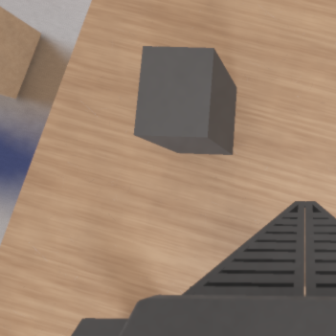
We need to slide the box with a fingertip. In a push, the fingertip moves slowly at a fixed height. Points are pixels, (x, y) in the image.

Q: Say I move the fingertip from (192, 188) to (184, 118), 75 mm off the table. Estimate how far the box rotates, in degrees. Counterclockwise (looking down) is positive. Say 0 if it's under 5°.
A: 0
